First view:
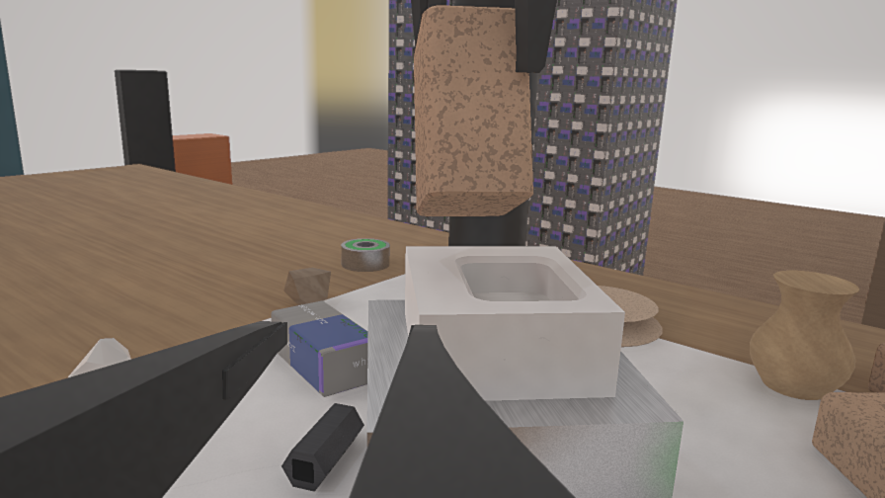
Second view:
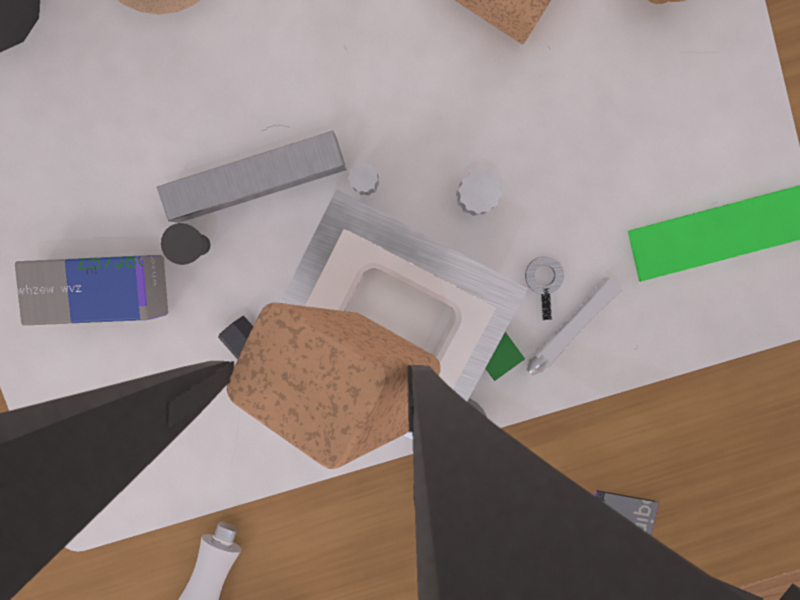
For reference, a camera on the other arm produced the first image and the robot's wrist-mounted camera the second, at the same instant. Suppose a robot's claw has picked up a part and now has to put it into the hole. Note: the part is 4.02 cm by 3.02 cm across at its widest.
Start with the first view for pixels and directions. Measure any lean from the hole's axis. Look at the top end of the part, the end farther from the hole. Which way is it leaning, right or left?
Left

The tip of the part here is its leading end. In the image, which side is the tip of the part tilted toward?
Right

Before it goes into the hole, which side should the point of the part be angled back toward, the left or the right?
It should be angled back toward the left.

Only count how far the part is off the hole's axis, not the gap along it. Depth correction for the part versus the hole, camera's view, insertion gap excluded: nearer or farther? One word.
farther

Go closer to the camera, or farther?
Farther.

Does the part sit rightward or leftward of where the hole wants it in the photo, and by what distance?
Leftward, 15.1 mm

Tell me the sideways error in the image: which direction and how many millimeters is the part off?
Left, 15.1 mm

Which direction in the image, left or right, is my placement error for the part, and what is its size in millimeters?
Left, 15.1 mm

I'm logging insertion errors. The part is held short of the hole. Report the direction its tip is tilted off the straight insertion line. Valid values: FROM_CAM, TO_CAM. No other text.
TO_CAM

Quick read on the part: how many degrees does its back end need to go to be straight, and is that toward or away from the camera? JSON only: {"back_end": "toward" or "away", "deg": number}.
{"back_end": "toward", "deg": 20.8}

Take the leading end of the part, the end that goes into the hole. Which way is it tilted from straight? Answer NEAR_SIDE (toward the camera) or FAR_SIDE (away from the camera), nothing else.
NEAR_SIDE
